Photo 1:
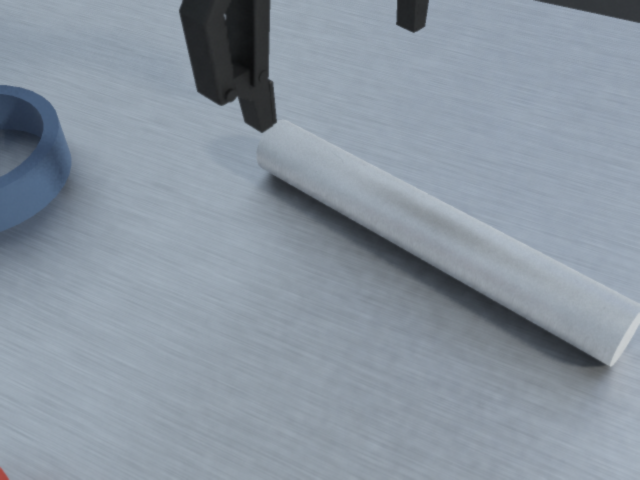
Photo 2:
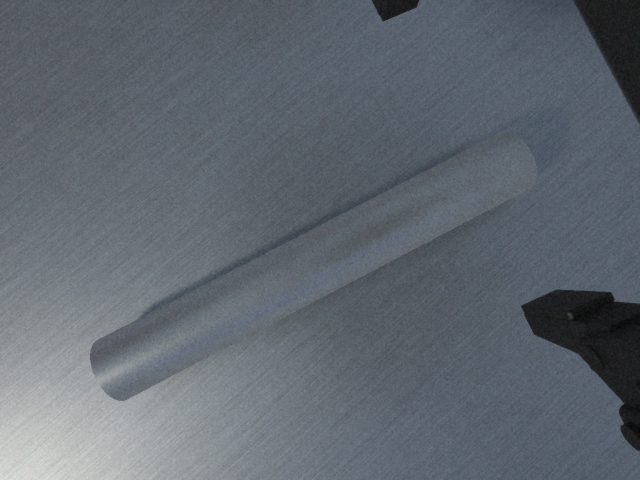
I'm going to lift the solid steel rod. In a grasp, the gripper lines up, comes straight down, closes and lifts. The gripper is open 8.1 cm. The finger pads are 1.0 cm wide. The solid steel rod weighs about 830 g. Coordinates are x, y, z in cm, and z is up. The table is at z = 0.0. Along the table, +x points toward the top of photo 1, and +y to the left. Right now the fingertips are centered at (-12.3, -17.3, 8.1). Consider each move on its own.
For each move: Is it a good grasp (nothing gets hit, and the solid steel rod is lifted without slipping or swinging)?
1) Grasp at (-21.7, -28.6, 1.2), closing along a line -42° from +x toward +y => No.
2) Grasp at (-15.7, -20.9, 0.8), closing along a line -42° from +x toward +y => Yes.
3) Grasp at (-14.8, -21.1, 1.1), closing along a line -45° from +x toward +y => Yes.
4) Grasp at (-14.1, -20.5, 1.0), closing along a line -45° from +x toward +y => Yes.
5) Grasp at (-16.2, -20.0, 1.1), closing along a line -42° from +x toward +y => Yes.
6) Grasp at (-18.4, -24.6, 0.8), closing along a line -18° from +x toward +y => No.
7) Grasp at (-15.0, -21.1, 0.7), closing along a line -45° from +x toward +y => Yes.
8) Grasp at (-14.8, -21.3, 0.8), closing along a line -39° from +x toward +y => Yes.
